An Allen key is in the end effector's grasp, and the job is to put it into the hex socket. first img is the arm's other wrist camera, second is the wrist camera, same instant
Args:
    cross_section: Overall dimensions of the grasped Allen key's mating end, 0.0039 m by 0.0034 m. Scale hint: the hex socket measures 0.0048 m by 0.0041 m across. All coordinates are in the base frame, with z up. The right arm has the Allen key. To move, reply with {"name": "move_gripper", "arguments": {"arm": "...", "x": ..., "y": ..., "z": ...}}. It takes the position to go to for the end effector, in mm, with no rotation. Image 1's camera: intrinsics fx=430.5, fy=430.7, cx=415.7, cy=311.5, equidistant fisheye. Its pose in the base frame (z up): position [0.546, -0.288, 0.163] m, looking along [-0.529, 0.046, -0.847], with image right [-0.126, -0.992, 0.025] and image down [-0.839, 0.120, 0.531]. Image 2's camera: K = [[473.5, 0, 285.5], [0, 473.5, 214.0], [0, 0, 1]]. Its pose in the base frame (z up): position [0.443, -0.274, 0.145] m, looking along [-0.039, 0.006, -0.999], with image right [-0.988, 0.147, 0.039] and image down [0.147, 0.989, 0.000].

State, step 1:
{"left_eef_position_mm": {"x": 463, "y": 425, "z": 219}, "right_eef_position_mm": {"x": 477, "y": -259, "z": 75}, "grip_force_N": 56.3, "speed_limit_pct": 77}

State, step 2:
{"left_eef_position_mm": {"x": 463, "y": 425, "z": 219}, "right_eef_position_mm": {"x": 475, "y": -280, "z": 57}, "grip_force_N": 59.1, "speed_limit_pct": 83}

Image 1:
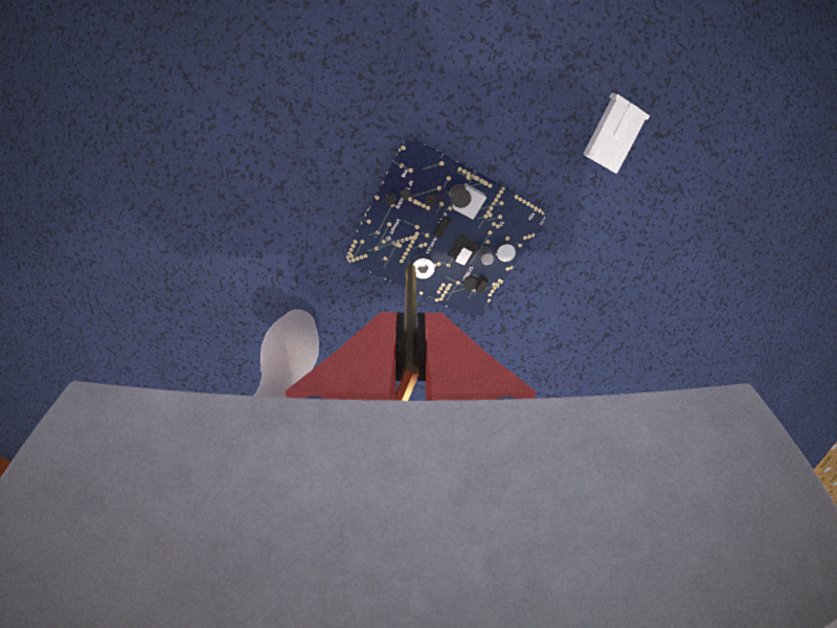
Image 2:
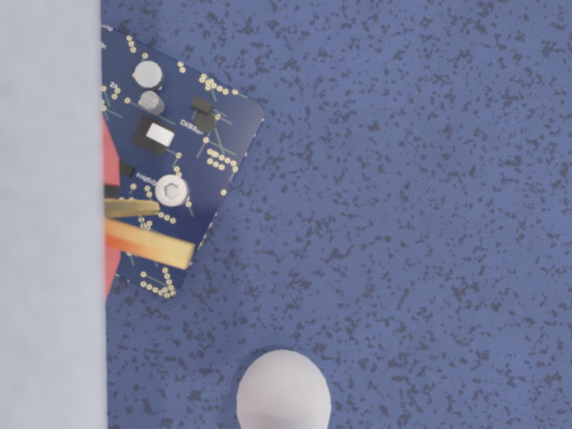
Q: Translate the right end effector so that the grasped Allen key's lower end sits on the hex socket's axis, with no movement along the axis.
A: {"name": "move_gripper", "arguments": {"arm": "right", "x": 471, "y": -284, "z": 57}}
